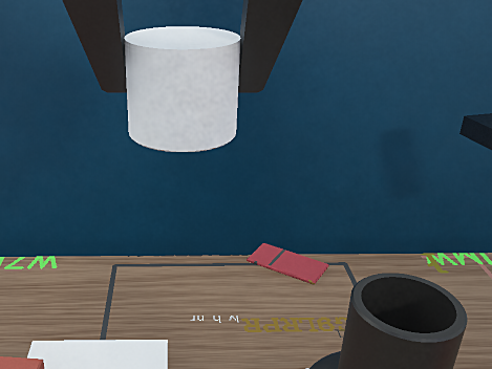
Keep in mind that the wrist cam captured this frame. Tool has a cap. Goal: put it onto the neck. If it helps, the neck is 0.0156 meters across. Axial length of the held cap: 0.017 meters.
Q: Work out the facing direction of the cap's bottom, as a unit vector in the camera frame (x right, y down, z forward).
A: [0.00, 0.88, 0.47]
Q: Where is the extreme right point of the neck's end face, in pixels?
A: (466, 310)
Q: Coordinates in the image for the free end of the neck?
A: (407, 303)
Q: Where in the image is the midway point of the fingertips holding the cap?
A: (182, 85)
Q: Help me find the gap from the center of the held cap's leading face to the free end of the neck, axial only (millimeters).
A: 13.6 mm
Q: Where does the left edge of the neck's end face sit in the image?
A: (351, 296)
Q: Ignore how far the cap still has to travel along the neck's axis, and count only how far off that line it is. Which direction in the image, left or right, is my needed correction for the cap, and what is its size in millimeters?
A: Right, 37.9 mm
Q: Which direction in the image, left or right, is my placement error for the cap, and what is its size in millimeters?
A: Left, 37.9 mm
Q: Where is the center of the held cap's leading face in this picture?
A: (182, 132)
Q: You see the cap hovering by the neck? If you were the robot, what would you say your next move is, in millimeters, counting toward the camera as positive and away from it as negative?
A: +25.7 mm
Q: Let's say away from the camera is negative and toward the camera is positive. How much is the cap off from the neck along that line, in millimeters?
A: -25.7 mm
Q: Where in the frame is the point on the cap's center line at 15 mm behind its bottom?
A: (182, 49)
